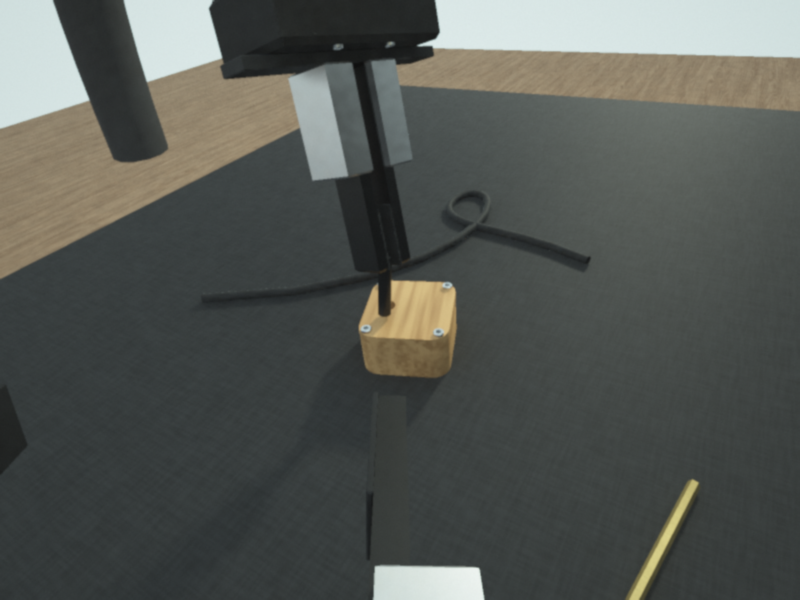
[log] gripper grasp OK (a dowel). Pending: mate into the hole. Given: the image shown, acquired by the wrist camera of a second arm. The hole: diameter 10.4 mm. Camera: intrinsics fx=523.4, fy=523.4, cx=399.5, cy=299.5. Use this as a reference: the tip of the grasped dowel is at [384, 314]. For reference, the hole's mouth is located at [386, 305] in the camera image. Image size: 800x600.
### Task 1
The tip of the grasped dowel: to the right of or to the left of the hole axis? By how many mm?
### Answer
left, 2.2 mm

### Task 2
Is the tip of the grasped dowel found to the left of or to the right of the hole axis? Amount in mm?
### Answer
left, 2.2 mm

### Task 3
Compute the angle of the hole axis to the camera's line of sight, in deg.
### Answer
54°

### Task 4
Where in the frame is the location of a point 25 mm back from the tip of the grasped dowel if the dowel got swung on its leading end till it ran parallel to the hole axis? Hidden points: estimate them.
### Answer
[379, 279]

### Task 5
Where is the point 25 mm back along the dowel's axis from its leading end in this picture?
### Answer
[384, 276]

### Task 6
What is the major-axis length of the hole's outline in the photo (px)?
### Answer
17 px

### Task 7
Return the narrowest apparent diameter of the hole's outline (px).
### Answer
10 px

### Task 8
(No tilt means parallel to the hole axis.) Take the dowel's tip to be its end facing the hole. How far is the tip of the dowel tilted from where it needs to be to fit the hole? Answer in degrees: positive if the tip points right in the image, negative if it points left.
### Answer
-7°

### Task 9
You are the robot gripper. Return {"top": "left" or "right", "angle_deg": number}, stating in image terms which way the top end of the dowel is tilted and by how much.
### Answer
{"top": "right", "angle_deg": 7}

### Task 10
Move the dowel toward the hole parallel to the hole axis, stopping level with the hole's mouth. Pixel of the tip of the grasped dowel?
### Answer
[384, 316]

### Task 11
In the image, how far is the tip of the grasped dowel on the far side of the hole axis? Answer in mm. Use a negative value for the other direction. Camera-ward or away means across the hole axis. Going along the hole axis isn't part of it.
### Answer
-10.6

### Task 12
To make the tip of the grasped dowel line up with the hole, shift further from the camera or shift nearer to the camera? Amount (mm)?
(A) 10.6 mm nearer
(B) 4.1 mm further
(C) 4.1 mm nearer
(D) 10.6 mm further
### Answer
D

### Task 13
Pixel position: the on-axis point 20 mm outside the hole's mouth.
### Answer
[383, 278]

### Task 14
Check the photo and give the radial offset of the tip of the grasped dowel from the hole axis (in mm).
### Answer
10.8 mm
